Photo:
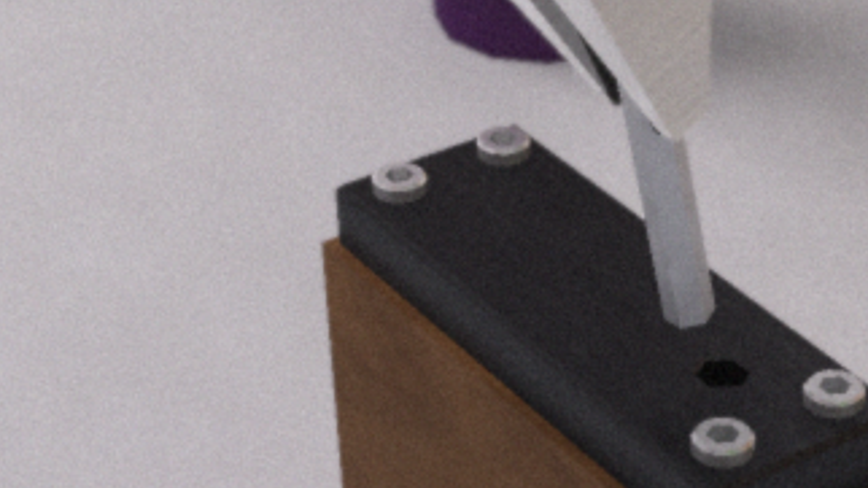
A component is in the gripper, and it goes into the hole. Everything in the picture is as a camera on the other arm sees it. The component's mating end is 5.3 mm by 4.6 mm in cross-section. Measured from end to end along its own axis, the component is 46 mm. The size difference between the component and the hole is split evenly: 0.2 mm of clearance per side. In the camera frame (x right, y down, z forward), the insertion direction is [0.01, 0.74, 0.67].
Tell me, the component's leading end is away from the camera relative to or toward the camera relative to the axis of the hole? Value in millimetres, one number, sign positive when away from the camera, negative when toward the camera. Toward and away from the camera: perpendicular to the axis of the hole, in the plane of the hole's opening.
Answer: -1.7
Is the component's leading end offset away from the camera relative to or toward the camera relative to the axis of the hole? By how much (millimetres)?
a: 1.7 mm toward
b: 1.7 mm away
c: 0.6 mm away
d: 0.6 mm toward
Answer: a
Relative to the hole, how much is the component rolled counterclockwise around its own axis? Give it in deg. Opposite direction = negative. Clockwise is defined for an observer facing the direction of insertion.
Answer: +1
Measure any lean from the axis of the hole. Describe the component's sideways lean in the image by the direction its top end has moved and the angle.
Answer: Left, 10°
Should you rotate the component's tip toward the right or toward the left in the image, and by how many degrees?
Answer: Toward the left, 10°
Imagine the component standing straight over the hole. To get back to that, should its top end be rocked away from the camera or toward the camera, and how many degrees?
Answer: Away from the camera, 2 degrees.
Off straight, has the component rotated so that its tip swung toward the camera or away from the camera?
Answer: Away from the camera
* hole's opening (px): [722, 370]
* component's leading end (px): [690, 315]
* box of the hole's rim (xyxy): [696, 356, 748, 384]
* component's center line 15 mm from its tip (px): [666, 190]
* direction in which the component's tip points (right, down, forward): [0.19, 0.71, 0.68]
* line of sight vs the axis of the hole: 55°
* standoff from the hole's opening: 7.8 mm
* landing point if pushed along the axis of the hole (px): [688, 378]
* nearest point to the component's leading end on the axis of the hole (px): [725, 307]
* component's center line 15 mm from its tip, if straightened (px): [694, 186]
